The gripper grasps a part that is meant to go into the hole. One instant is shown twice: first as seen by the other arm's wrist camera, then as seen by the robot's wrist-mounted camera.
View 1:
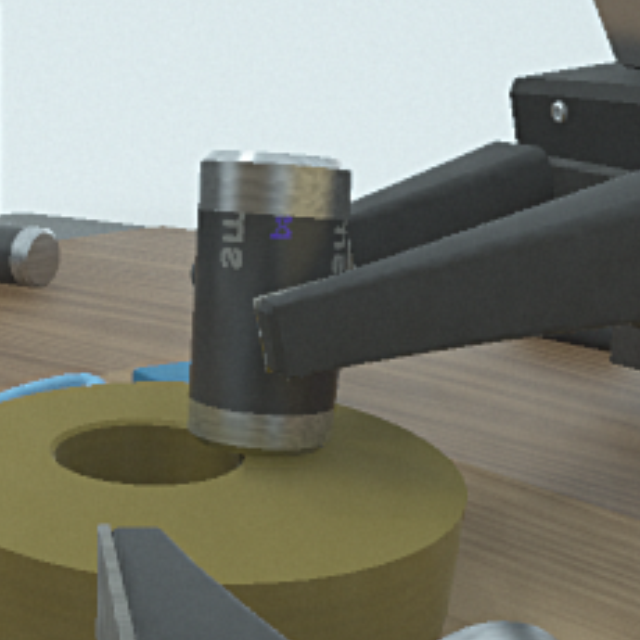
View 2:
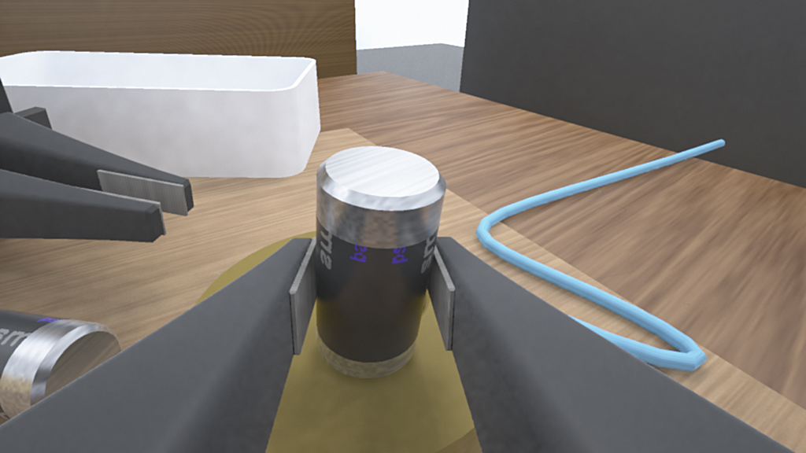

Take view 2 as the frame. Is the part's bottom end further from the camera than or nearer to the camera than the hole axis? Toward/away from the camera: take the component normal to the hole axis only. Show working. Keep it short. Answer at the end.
View 2: bottom at [366, 340], hole at [374, 293]
View 1: bottom at [258, 440], hole at [147, 449]
Let g be the gap along the axis, d the offset away from view 2's camera, and s the offset to the right in view 2
s ≈ -2.7 mm
In view 2 it looks -13.7 mm out along the axis: 0.76 g + 0.65 d + 0.01 s = -13.7
In view 1 it looks 22.3 mm across the axis (right is positive): -0.95 d - 0.3 s = 22.3
Solving: g = 1.4 mm, d = -22.6 mm
Answer: Nearer
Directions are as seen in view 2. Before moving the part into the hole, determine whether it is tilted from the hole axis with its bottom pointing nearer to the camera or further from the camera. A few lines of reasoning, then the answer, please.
If it were straight, the part would be seen about 43° from end-on
It's seen about 41° from end-on
Its rear end leans 43 - 41 = 2° nearer to the camera, so its bottom points further from the camera
Answer: Further
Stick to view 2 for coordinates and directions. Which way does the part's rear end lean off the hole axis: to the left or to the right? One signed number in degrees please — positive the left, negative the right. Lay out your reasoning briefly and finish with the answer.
Bottom at [366, 340]
50 mm back along its center line: [380, 193]
If it were straight, that would be at [363, 189]
The difference has a component of 16.9 px to the right
At about 4.29 px/mm, that's 16.9 / 4.29 = 3.9 mm
Its rear end leans asin(3.9 / 50) = 4° that way, so its bottom points to the left
Answer: -4
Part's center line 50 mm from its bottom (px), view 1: [275, 188]
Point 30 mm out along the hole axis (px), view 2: [374, 219]
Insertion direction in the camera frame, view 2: [-0.03, 0.86, 0.52]
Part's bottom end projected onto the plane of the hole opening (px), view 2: [366, 343]
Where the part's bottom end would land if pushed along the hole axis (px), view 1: [258, 446]
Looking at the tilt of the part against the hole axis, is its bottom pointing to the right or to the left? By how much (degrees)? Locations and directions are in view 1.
Left, 1 degree
